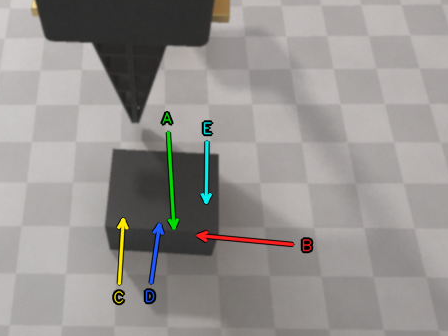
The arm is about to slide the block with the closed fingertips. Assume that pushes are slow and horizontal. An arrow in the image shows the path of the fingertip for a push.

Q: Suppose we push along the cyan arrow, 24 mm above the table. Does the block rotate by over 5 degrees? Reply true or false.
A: true
